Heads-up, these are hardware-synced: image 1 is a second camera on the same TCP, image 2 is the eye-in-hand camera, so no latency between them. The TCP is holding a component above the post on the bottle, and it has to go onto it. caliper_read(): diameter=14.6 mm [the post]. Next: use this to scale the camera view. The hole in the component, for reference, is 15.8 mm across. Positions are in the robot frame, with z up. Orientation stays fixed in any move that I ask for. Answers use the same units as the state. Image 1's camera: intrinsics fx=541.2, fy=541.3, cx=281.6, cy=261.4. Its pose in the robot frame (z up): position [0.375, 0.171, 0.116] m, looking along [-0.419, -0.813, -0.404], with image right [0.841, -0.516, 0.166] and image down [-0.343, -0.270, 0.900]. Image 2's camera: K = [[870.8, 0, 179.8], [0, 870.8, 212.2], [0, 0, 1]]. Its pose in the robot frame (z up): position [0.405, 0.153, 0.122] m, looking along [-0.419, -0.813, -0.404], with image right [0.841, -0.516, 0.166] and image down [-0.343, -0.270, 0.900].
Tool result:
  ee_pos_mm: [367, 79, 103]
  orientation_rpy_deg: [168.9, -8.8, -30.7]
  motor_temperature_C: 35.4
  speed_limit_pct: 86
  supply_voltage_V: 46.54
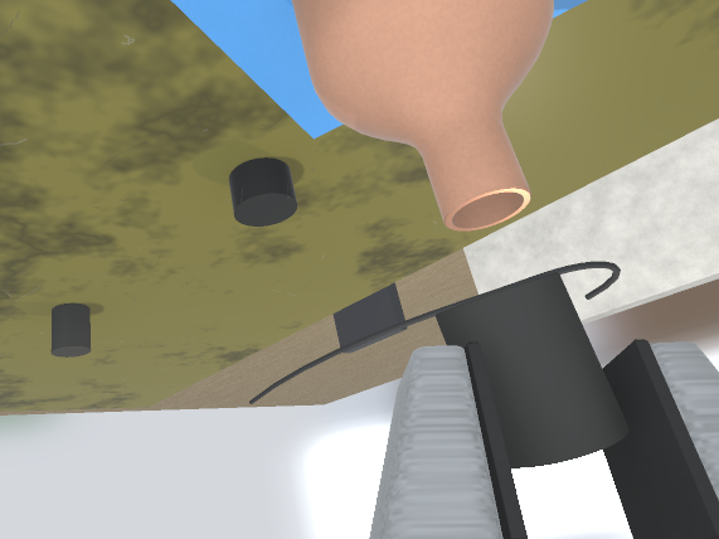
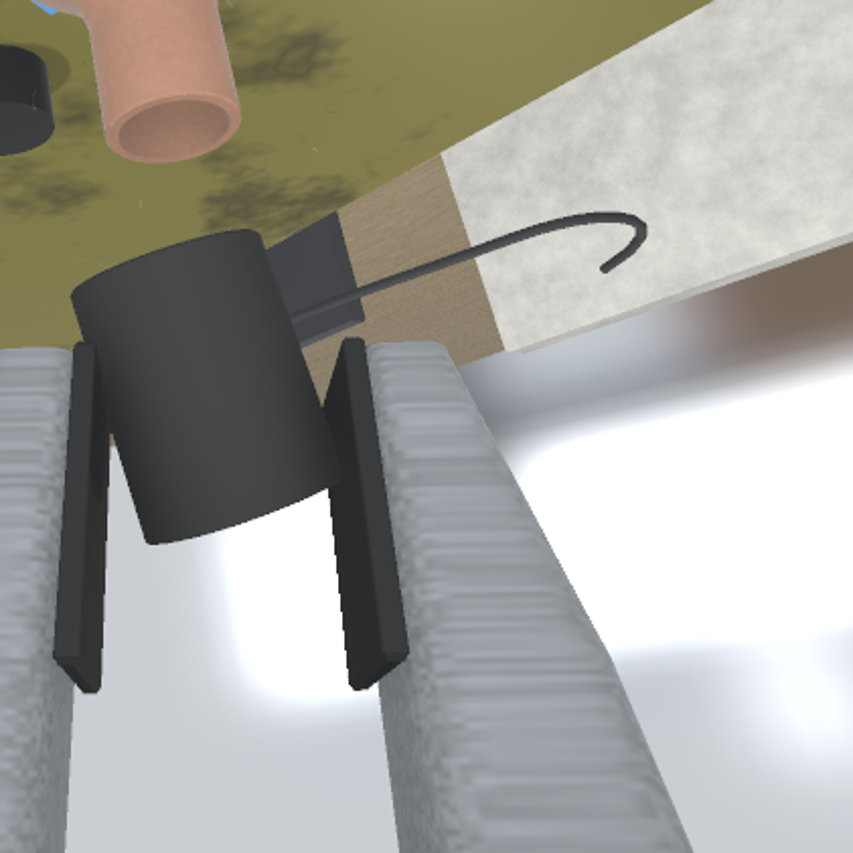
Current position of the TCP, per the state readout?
[367, 79, 103]
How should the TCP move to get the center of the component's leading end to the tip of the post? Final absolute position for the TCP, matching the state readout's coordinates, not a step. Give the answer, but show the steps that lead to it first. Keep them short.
Now at [367, 79, 103]
Move by [3, -1, -14]
x: 367 + 3 = 370
y: 79 - 1 = 78
z: 103 - 14 = 89
Final answer: [370, 78, 89]
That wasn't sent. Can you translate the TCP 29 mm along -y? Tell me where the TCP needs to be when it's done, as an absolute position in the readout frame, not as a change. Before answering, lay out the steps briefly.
Now at [367, 79, 103]
Move by [0, -29, 0]
x: 367 + 0 = 367
y: 79 - 29 = 50
z: 103 + 0 = 103
Final answer: [367, 50, 103]
